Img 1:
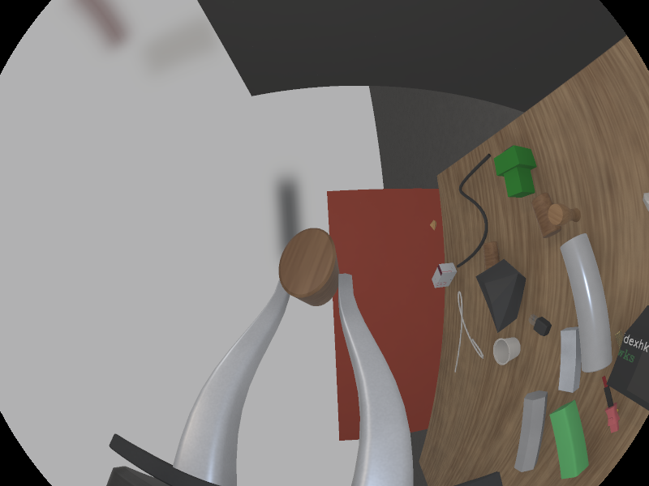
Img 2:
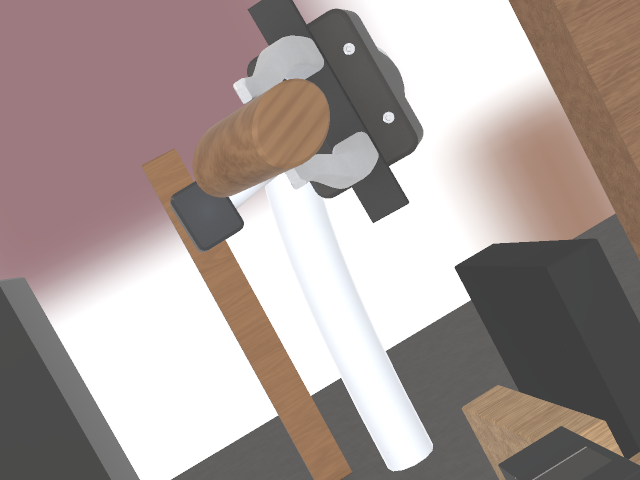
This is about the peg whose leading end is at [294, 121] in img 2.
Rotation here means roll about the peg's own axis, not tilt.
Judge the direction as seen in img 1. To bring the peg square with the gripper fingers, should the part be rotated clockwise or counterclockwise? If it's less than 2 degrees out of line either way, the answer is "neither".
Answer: counterclockwise
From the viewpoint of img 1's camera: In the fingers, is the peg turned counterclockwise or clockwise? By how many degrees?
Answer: 19 degrees clockwise
